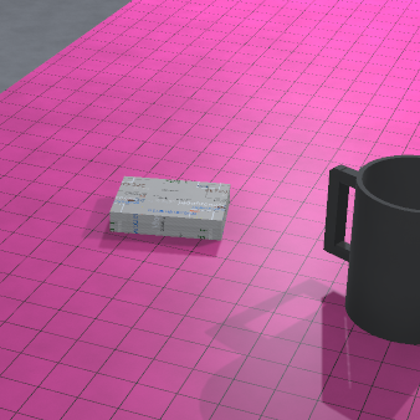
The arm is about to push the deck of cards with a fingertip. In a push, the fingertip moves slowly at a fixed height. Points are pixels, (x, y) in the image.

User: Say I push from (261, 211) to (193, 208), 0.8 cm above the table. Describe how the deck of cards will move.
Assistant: It slides along with almost no turn.
